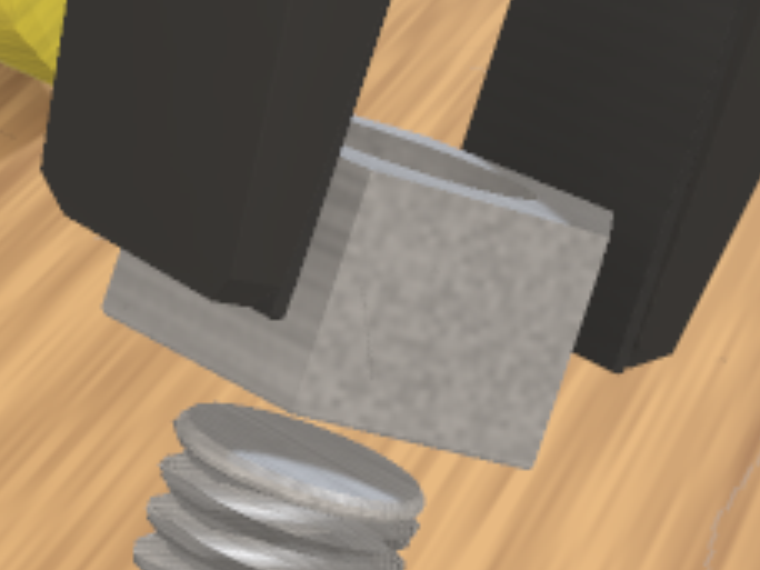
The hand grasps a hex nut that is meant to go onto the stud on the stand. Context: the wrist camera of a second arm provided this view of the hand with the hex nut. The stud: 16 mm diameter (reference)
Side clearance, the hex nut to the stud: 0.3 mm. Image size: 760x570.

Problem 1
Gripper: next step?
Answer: It's lined up and straight, so slide it straight on.
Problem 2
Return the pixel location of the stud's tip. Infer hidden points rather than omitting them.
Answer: x=304, y=450
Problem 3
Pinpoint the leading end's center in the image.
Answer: x=330, y=370
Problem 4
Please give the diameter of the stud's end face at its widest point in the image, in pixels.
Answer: 246 px
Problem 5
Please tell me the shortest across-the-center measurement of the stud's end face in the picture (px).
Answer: 58 px
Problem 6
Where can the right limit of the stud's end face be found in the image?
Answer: x=420, y=491
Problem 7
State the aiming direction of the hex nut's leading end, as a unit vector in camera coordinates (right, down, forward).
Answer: [-0.31, 0.95, 0.01]
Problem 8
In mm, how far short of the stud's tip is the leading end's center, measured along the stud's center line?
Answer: 5.0 mm
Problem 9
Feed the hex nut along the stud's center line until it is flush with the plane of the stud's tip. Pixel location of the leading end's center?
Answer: x=303, y=450
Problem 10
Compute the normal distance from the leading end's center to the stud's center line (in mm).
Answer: 0.0 mm
